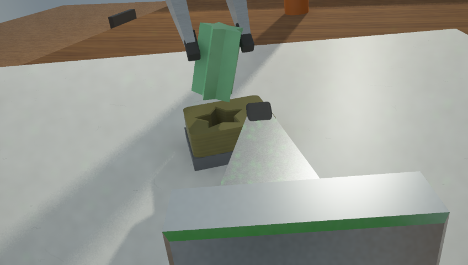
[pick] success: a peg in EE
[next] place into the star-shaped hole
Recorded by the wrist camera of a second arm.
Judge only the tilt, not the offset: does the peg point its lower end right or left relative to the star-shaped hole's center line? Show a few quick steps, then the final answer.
Lower end at (213, 94)
30 mm back along its center line: (219, 54)
If it were straight, that would be at (207, 54)
The difference has a component of 11.3 px right
At about 1.44 px/mm, that's 11.3 / 1.44 = 7.8 mm
Its back end leans asin(7.8 / 30) = 15° that way, so its lower end points left
Answer: left

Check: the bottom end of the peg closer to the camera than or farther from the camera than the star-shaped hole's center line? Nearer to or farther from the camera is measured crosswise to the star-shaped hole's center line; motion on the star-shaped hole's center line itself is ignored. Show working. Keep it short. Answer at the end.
Lower end at (213, 94), star-shaped hole at (220, 116)
Gap along the axis ≈ 12.9 mm
Pushed straight in, it lands at (215, 110)
Its miss has a component of 6.0 px farther from the camera
Scale that way ≈ 0.56 px/mm
Offset = 6.0 / 0.56 = 10.7 mm
Answer: farther
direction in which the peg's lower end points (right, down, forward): [-0.16, 0.90, 0.41]
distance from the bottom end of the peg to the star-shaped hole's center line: 11.2 mm
